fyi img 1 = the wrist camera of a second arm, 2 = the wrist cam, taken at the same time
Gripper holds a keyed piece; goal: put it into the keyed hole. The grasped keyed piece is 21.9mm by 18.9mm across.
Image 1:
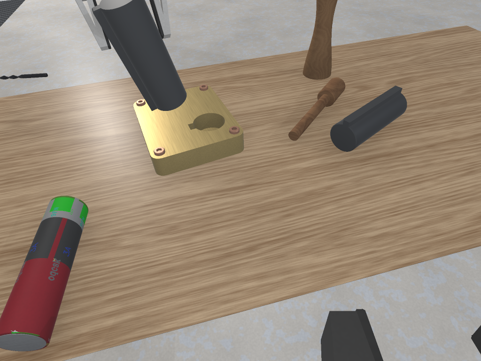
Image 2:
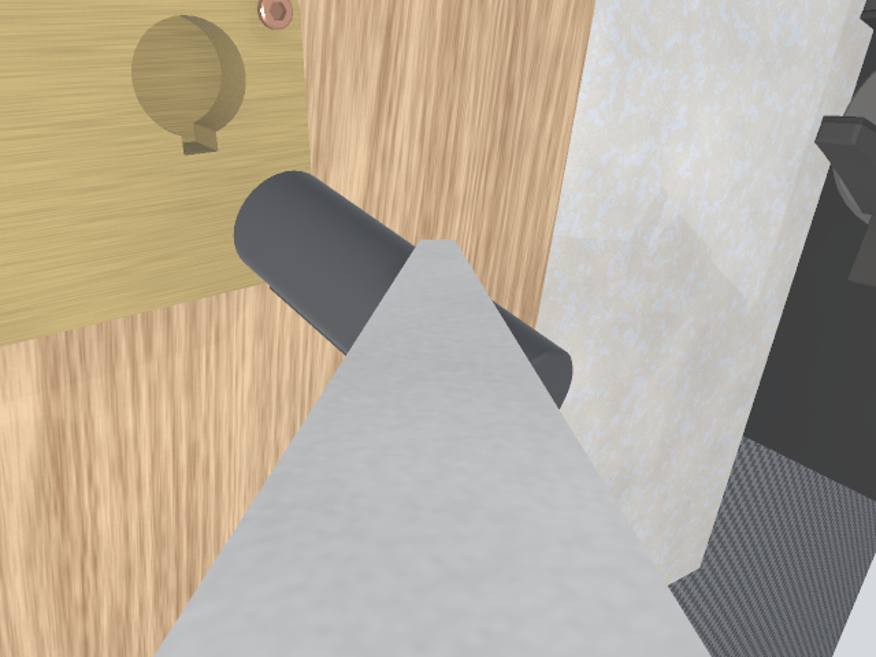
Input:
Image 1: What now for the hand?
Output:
Tilt the keyed piece's rear end 12° right and 9° away from the camera, pivoting on its leading end. Shift the keyed piece 20.0 mm right and 8.0 mm away from the camera. Then guide it straight in.
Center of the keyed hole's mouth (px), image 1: (209, 121)
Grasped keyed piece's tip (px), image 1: (171, 99)
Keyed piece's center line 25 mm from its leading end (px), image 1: (151, 61)
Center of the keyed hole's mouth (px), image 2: (191, 78)
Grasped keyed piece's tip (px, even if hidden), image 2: (281, 221)
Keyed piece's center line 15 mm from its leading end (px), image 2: (334, 263)
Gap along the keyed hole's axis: 23.5 mm
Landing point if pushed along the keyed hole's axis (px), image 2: (226, 192)
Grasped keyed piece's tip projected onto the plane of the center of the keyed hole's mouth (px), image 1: (178, 133)
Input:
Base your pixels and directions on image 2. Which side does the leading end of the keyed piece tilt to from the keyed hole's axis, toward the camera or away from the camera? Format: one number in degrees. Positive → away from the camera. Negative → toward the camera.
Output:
-12
